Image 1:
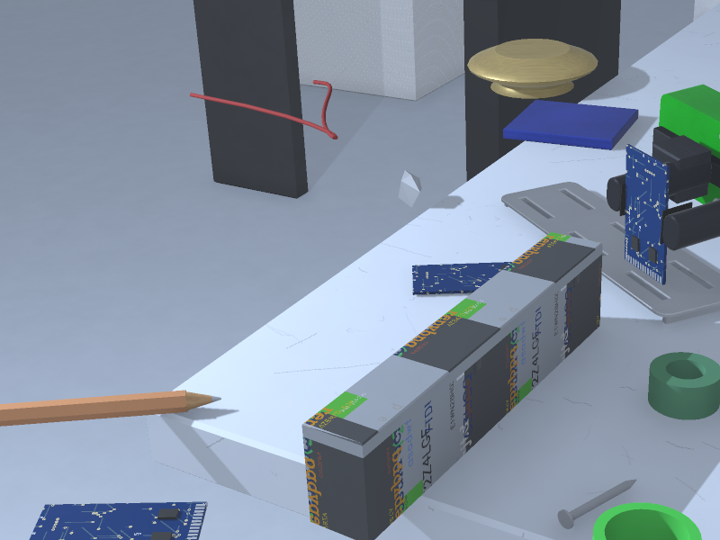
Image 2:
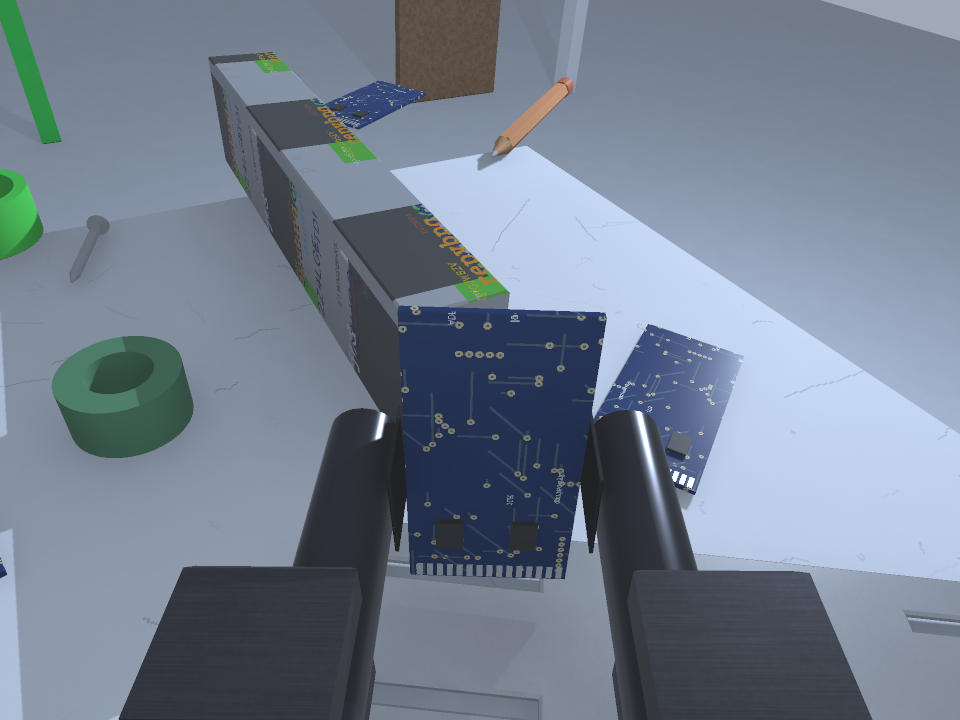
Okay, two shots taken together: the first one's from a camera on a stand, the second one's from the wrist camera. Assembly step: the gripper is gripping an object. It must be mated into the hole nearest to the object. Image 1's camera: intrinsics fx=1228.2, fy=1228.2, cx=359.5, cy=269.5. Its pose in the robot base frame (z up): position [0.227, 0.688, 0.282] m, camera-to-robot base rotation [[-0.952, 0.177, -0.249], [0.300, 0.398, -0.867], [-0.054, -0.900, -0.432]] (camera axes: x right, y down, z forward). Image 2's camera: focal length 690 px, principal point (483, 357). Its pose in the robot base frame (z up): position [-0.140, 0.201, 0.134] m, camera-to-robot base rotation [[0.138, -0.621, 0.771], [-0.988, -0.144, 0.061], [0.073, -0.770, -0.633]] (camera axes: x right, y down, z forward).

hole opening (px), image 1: (646, 284)
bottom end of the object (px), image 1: (644, 271)
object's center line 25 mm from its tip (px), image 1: (645, 227)
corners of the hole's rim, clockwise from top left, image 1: (624, 272), (630, 270), (669, 297), (662, 299)
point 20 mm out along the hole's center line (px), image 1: (648, 247)
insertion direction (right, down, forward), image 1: [0.05, 0.90, 0.43]
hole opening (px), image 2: (460, 573)
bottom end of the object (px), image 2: (487, 574)
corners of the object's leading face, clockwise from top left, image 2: (411, 568), (564, 573), (564, 579), (410, 575)
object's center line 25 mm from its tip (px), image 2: (492, 488)
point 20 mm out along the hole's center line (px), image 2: (466, 513)
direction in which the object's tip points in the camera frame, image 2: [-0.03, 0.81, 0.59]
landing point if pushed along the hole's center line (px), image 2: (486, 586)
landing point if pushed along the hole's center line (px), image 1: (644, 279)
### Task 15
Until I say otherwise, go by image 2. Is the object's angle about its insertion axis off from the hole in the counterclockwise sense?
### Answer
Yes.
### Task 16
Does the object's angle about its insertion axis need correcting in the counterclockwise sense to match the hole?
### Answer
No.
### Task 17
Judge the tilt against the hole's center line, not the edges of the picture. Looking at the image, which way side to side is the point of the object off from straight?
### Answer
Right
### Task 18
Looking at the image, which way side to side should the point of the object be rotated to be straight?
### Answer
Left
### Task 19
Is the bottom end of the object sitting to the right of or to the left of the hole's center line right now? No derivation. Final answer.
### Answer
right
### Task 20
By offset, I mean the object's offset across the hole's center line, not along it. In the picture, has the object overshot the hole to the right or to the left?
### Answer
It has overshot to the right.
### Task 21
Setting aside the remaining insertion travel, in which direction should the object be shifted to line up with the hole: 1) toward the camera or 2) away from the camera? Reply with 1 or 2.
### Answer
2
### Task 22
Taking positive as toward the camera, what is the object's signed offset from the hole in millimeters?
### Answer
+2 mm
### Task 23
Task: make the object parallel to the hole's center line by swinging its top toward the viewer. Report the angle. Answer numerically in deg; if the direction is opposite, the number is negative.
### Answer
3
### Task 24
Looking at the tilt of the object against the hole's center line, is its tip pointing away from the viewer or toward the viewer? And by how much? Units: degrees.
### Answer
3 deg toward
